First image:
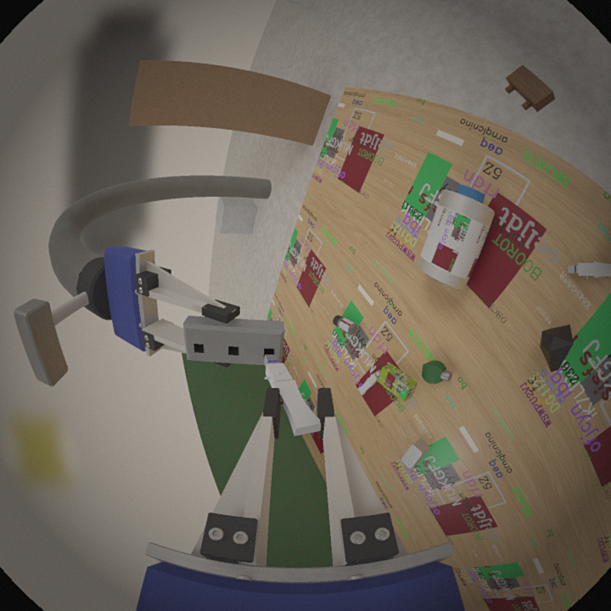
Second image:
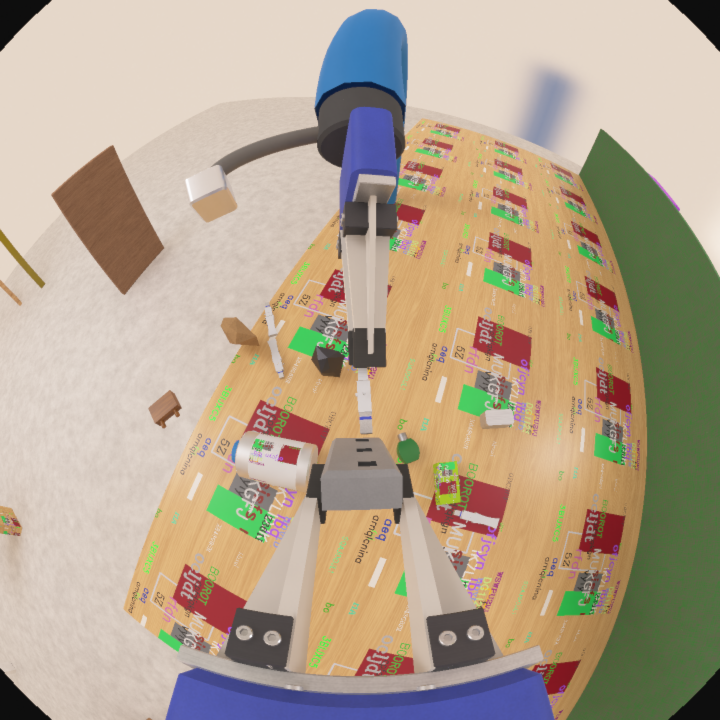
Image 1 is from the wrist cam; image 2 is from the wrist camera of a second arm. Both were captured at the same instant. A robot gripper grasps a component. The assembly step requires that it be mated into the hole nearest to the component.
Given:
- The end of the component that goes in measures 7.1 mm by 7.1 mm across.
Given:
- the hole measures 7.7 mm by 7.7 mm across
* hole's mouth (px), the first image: (269, 352)
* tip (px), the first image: (269, 358)
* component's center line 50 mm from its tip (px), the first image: (294, 405)
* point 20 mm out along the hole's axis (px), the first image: (269, 369)
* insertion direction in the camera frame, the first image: [-0.13, -0.38, 0.91]
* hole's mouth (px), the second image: (362, 440)
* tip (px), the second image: (366, 433)
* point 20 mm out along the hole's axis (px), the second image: (361, 406)
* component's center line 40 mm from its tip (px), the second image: (362, 368)
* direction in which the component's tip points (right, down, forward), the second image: [0.05, 0.94, -0.34]
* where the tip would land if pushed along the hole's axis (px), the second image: (366, 439)
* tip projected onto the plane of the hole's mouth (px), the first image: (269, 355)
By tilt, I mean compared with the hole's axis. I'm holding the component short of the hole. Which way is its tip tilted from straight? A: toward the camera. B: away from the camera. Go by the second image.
A
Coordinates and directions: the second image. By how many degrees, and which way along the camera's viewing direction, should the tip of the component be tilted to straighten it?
15° away from the camera
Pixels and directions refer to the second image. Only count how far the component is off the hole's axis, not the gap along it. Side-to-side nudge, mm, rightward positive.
-3 mm
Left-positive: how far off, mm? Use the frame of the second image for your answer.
-3 mm
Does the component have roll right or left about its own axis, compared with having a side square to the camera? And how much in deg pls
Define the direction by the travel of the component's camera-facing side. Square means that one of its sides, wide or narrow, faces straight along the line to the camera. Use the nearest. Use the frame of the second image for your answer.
Unclear from this view: somewhere between 16° left and 23° right. I'd look again from closer, or from another side.
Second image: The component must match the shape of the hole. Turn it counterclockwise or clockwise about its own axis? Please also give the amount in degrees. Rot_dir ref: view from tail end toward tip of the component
counterclockwise, 4°
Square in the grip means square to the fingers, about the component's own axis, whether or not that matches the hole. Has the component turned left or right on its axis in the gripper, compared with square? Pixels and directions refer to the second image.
left
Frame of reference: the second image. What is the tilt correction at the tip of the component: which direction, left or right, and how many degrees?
Left, 2°
